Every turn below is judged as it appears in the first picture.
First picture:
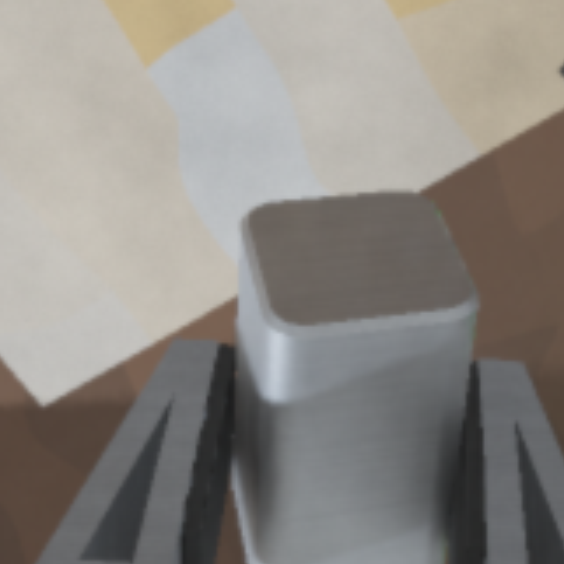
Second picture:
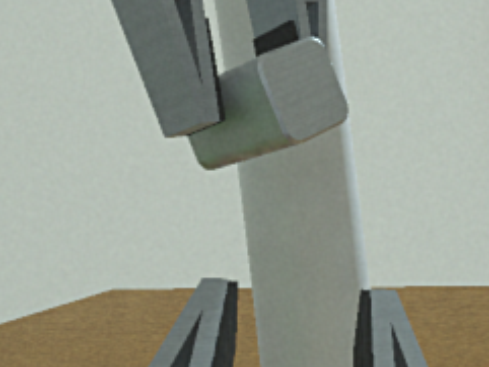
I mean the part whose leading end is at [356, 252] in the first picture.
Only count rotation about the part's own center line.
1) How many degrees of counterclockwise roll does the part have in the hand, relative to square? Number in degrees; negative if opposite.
+16
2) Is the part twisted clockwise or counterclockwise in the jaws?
Counterclockwise
